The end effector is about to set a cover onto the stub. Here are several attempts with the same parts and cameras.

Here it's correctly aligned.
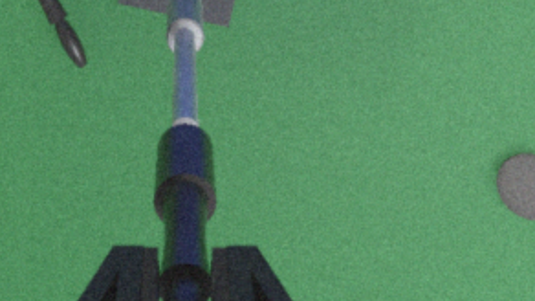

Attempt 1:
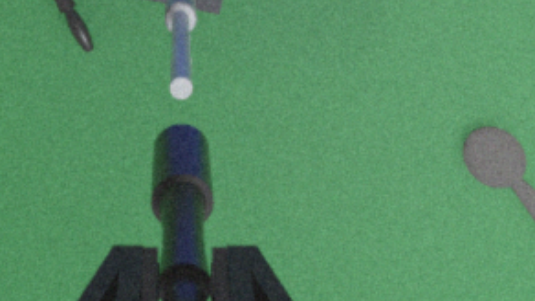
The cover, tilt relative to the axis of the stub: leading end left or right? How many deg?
0°
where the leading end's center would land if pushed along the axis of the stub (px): (180, 63)
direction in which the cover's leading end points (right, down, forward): [-0.01, -0.57, 0.82]
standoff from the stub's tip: 54.4 mm

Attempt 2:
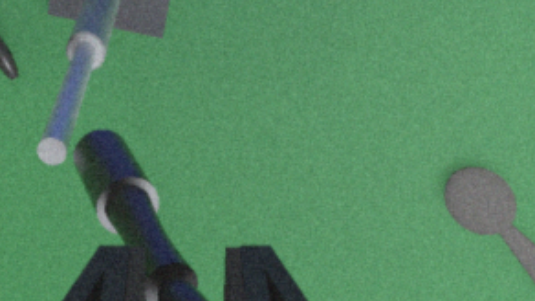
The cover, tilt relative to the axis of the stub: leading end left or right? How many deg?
left, 16°
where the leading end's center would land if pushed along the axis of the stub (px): (101, 151)
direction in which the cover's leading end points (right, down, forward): [-0.30, -0.54, 0.79]
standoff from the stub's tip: 1.8 mm

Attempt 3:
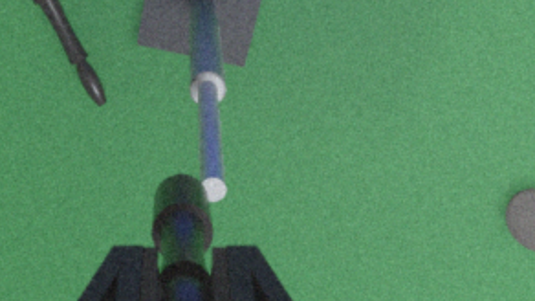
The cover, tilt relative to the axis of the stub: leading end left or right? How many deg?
left, 1°
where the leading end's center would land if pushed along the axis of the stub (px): (181, 176)
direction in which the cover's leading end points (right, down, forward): [-0.01, -0.38, 0.93]
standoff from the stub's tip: 11.4 mm

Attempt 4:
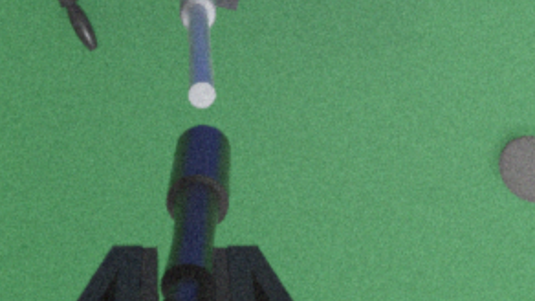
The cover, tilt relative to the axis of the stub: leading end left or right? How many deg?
right, 4°
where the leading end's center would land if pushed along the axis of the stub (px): (201, 112)
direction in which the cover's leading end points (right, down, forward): [0.06, -0.56, 0.82]
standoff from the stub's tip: 20.9 mm

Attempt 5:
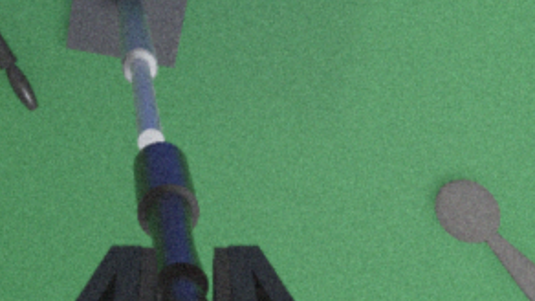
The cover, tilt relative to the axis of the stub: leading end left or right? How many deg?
0°
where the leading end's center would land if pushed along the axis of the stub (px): (156, 141)
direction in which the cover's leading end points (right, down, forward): [-0.09, -0.50, 0.86]
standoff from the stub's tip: 16.0 mm

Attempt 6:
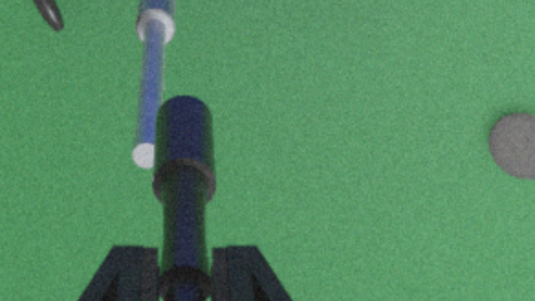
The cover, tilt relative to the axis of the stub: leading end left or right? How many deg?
0°
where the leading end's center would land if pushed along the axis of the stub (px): (183, 116)
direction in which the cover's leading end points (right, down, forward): [0.00, -0.67, 0.74]
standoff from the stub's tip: 1.6 mm
